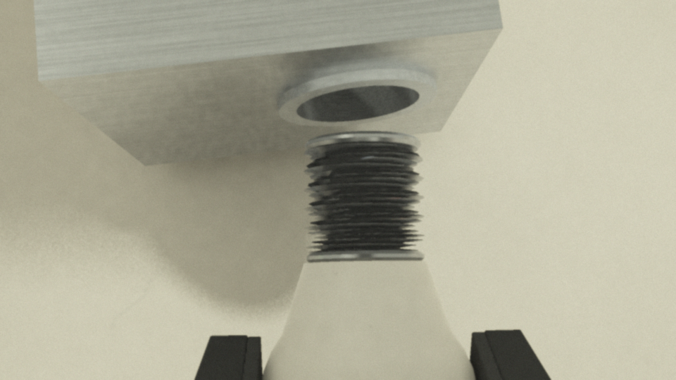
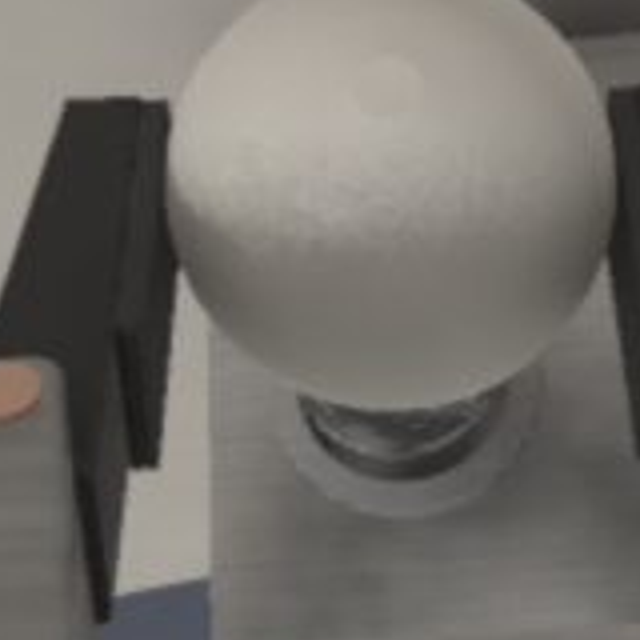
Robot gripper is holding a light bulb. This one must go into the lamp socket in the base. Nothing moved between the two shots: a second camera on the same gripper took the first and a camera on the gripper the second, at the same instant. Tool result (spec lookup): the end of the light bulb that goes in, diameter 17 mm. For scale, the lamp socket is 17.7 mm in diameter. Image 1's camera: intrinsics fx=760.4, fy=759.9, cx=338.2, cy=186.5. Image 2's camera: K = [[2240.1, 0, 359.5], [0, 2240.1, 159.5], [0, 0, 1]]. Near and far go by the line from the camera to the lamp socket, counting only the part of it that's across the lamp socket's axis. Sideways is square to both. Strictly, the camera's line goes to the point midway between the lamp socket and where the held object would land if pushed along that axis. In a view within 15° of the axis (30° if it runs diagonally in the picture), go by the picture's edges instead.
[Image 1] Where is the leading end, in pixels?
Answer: (362, 141)
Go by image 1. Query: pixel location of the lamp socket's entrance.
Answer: (357, 104)
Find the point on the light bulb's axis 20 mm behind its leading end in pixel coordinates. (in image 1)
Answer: (365, 284)
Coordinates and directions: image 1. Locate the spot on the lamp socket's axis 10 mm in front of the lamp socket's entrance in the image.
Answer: (366, 173)
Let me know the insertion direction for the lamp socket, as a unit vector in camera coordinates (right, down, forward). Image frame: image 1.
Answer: [-0.12, -0.98, 0.16]
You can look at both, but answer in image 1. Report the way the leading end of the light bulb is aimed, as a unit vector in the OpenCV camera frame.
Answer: [-0.02, -0.99, 0.12]
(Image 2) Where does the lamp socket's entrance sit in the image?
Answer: (402, 376)
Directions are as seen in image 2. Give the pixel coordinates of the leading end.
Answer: (395, 360)
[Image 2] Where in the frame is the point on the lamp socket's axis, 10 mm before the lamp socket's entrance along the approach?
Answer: (388, 341)
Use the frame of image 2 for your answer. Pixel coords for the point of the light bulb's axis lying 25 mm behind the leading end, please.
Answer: (392, 244)
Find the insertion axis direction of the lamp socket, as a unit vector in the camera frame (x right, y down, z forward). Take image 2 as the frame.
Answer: [0.12, 0.36, 0.92]
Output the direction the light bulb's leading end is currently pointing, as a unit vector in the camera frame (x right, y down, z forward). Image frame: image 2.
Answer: [0.02, 0.41, 0.91]
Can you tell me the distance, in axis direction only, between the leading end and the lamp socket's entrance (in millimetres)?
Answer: 5.4
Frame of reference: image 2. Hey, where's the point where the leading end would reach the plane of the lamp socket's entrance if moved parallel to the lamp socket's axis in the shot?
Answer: (402, 379)
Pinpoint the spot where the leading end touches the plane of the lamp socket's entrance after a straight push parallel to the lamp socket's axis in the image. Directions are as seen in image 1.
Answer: (357, 104)
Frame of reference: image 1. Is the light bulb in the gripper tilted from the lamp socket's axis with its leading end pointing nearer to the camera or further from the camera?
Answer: Nearer
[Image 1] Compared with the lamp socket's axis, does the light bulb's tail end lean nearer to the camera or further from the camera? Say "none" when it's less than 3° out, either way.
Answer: none
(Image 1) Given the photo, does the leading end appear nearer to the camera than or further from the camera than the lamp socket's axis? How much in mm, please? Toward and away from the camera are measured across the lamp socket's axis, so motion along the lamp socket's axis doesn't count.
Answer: 0.2 mm nearer
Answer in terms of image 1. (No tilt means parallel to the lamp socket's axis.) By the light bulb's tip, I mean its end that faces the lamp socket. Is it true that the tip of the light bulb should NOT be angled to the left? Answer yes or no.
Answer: no
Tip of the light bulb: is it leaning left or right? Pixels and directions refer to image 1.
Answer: Right.
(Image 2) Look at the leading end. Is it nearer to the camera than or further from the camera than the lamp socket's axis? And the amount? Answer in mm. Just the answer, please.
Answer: 0.2 mm nearer
